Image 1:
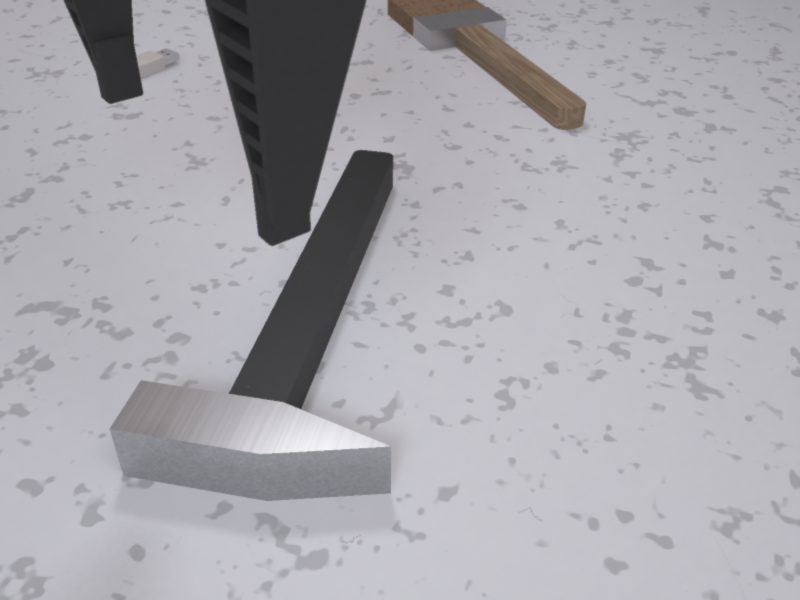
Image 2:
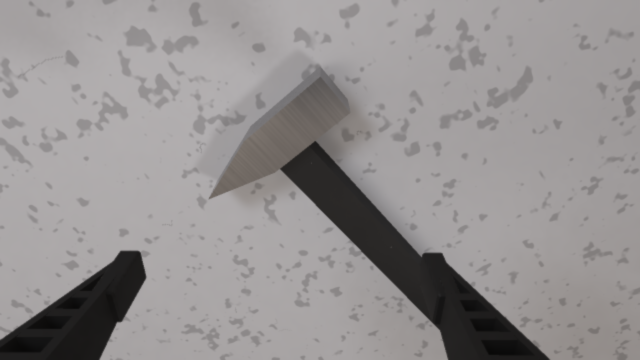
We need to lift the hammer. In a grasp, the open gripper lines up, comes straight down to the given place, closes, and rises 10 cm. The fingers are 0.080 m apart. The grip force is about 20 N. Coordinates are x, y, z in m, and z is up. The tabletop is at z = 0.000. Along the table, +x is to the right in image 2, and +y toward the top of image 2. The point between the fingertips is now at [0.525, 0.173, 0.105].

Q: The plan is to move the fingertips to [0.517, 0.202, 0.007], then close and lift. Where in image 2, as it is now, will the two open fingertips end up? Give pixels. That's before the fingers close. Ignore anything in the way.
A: [195, 80] and [364, 81]

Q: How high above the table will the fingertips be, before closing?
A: 0.007 m

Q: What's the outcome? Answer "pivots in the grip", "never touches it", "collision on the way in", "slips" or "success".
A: slips

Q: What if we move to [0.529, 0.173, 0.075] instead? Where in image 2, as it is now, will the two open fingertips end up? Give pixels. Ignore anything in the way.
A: [187, 209] and [411, 211]

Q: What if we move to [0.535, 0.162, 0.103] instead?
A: [185, 285] and [445, 287]

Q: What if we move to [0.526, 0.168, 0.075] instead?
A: [182, 221] and [403, 222]
